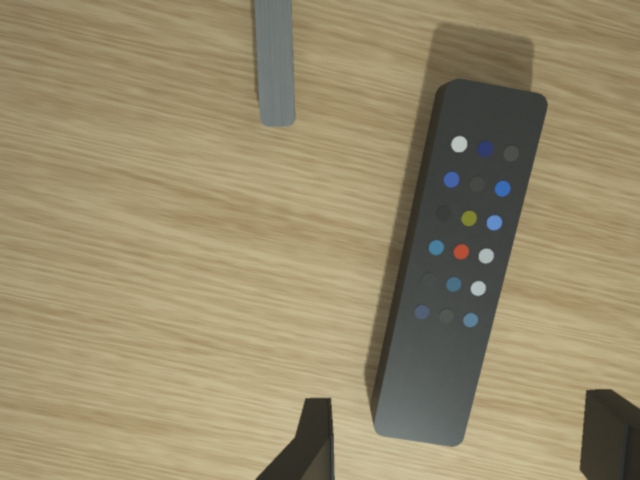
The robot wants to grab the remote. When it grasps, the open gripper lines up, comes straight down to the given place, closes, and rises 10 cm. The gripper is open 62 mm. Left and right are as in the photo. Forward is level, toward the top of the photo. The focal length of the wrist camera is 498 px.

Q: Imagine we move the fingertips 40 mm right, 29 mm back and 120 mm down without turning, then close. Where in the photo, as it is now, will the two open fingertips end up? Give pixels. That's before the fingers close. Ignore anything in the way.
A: (403, 349) and (528, 346)

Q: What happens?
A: A finger hits the remote on the way in.
